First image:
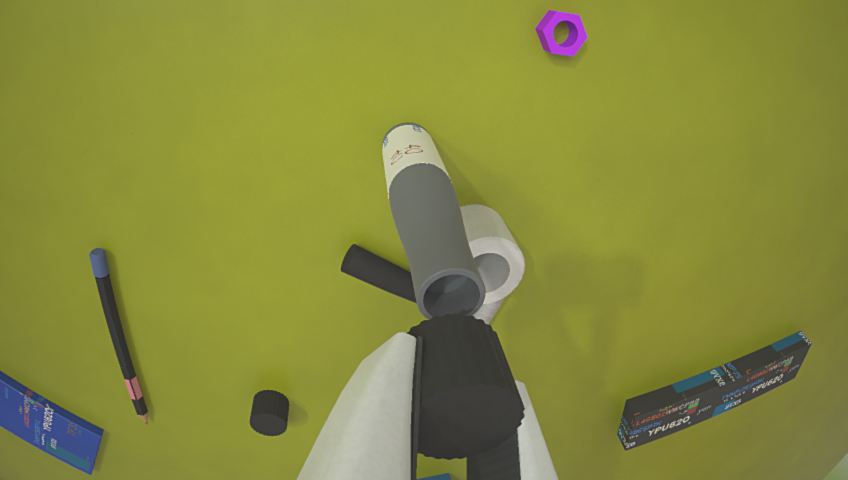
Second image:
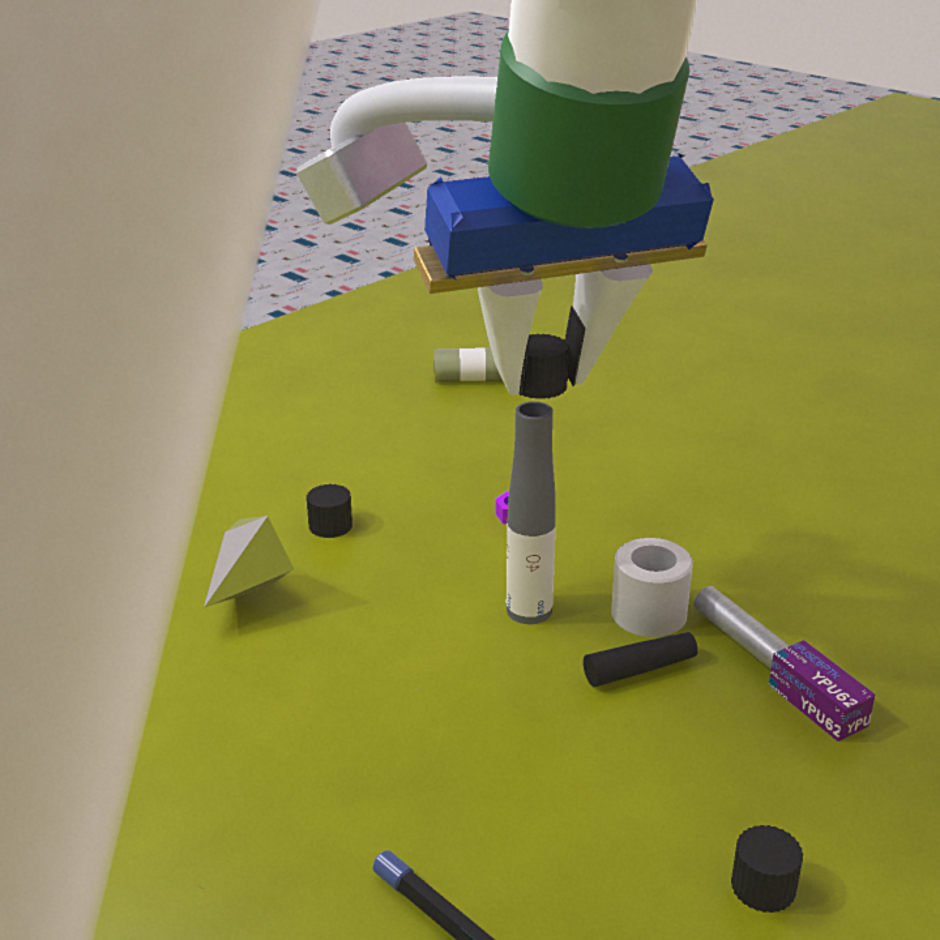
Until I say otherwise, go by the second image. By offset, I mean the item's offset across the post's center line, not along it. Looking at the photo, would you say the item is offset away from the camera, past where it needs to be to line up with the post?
No
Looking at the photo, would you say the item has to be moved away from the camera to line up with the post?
Yes
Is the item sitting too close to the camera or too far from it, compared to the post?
Too close
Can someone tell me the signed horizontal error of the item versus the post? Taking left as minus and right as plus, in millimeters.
+1.9 mm
